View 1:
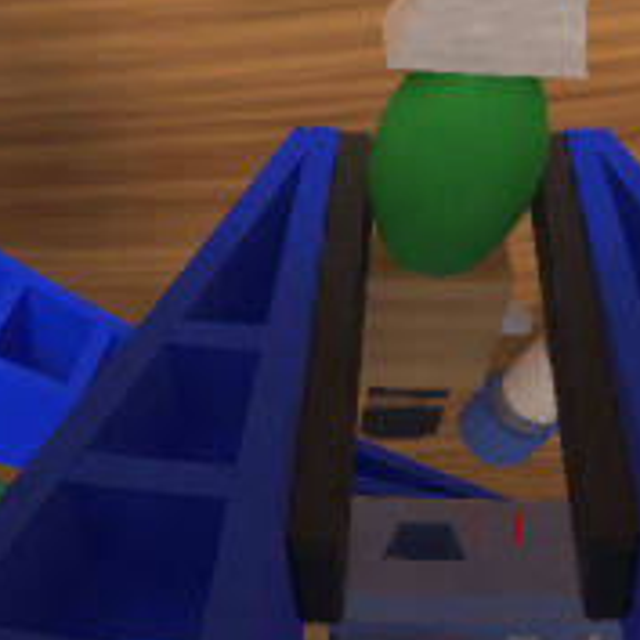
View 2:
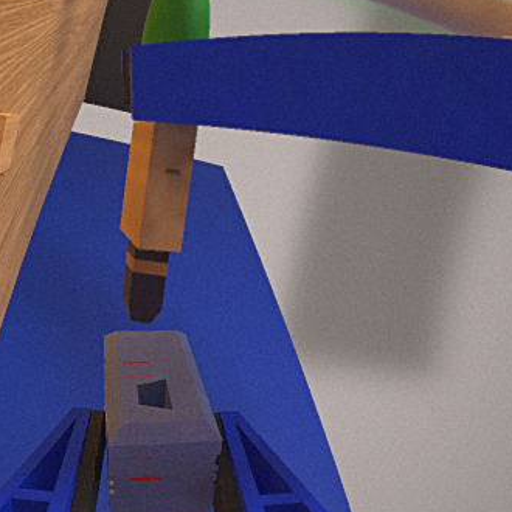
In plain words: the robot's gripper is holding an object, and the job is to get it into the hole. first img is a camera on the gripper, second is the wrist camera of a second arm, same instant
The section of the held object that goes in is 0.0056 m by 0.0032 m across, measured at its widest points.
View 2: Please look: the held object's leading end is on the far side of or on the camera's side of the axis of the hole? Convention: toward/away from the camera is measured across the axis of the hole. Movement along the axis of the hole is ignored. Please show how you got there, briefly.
View 2: tip at (138, 317), hole at (153, 394)
View 1: tip at (392, 429), hole at (424, 541)
Let g be the gap along the axis, d the offset away from view 2's camera, and s the offset to the right in view 2
s ≈ -2.0 mm
In view 2 it looks 7.9 mm out along the axis: 0.81 g + 0.58 d + 0.01 s = 7.9
In view 1 it looks -2.8 mm across the axis (right is positive): 1.0 d - 0.06 s = -2.8
Solving: g = 11.9 mm, d = -2.9 mm
=> Camera's side
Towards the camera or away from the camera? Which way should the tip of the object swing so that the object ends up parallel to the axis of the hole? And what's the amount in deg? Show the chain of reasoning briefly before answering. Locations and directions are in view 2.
If it were straight, the object would be seen about 63° from end-on
It's seen about 70° from end-on
Its rear end leans 70 - 63 = 7° away from the camera, so its tip points towards the camera
=> Away, 7°
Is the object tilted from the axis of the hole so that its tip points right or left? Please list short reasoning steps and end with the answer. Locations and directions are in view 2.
Tip at (138, 317)
30 mm back along its center line: (176, 24)
If it were straight, that would be at (149, 15)
The difference has a component of 27.6 px right
At about 10.59 px/mm, that's 27.6 / 10.59 = 2.6 mm
Its rear end leans asin(2.6 / 30) = 5° that way, so its tip points left
=> Left
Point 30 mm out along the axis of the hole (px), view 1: (440, 278)
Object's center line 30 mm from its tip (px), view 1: (462, 141)
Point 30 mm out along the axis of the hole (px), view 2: (165, 138)
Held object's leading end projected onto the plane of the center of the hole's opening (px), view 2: (136, 408)
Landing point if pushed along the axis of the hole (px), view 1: (390, 517)
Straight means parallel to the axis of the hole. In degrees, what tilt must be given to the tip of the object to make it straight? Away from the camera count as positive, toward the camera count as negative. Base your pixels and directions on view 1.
-6°
